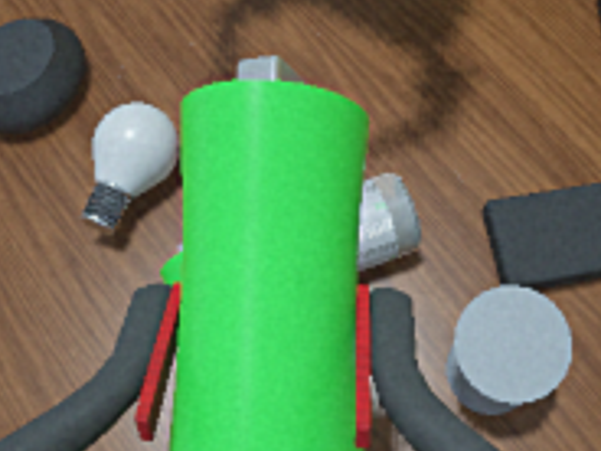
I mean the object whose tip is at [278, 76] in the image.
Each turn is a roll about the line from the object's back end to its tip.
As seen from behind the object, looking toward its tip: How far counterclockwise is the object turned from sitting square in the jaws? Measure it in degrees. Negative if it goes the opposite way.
17.2
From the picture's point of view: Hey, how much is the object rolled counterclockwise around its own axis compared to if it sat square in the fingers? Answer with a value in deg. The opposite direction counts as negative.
17.2
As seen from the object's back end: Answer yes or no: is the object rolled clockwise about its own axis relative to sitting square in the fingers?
No
